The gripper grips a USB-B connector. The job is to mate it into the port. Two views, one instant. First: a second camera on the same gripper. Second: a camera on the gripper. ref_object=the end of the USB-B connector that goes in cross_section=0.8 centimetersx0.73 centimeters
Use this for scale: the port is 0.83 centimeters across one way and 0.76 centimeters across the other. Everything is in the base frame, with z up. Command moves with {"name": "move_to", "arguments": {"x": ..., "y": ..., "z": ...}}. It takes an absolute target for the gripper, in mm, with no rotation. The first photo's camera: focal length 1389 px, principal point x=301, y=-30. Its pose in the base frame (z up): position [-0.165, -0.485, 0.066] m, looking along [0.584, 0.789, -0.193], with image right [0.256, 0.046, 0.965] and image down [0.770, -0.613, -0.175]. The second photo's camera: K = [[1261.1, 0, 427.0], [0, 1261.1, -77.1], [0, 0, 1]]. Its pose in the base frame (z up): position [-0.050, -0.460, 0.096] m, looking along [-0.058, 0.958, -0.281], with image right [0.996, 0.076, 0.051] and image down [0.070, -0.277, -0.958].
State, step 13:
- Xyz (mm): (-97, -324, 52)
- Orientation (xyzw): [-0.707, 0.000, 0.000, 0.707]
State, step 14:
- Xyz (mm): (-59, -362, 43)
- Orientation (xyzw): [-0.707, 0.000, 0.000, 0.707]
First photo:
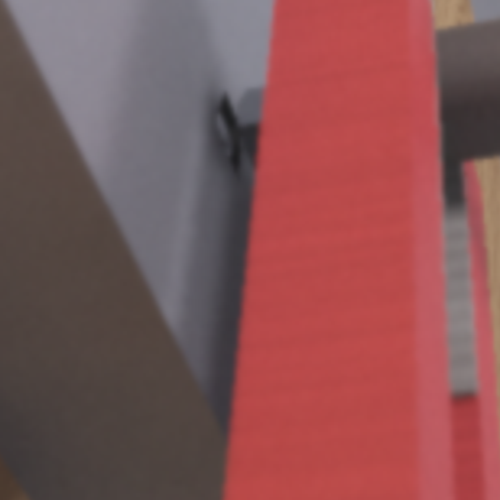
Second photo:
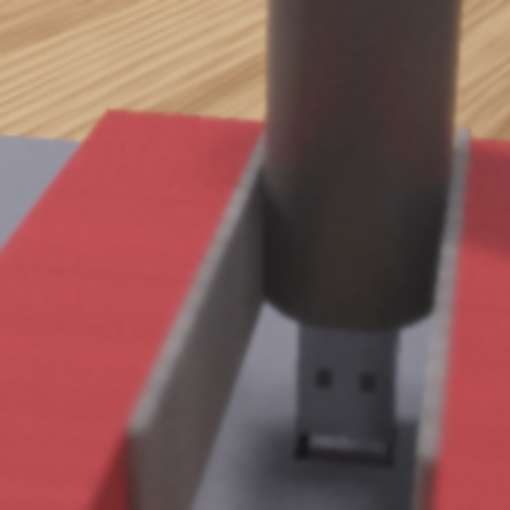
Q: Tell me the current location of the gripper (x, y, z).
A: (-59, -362, 43)
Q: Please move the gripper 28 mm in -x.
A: {"name": "move_to", "arguments": {"x": -87, "y": -362, "z": 43}}
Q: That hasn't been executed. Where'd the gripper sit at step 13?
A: (-97, -324, 52)
